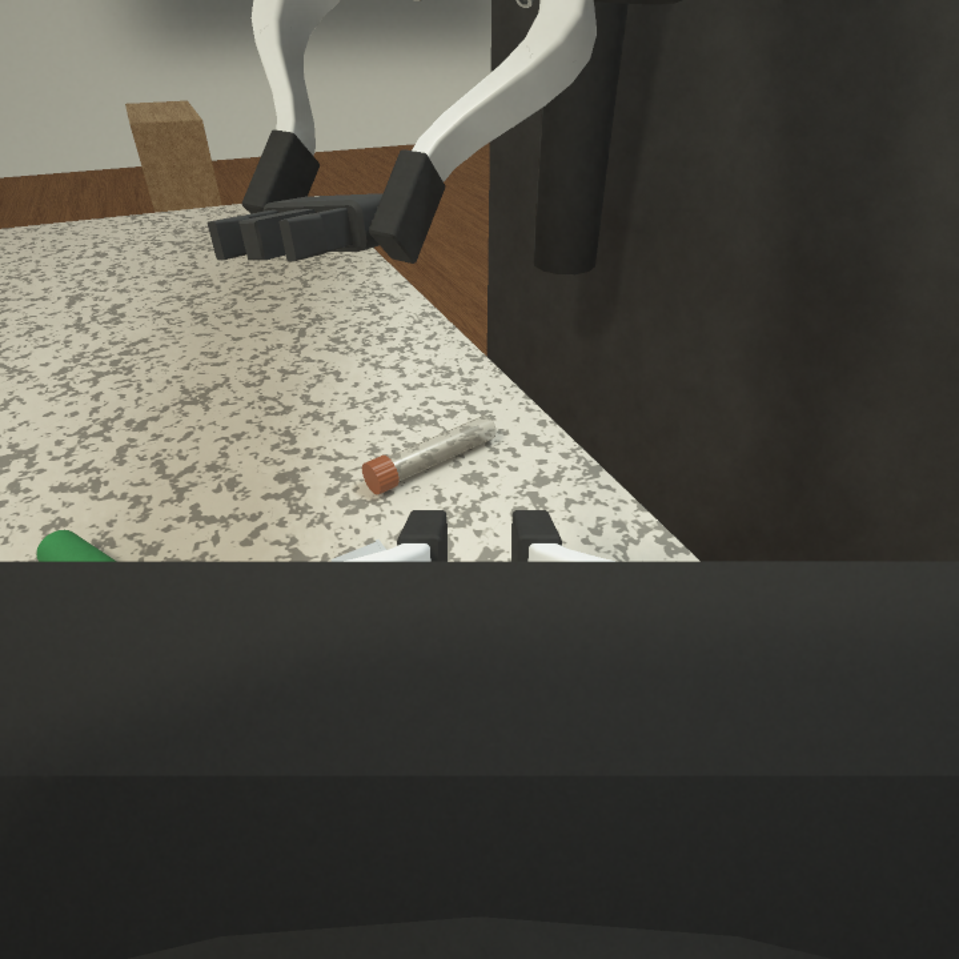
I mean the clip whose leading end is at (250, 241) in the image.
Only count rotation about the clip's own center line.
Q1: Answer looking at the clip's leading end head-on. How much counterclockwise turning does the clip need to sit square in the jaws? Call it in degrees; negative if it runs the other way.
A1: -10
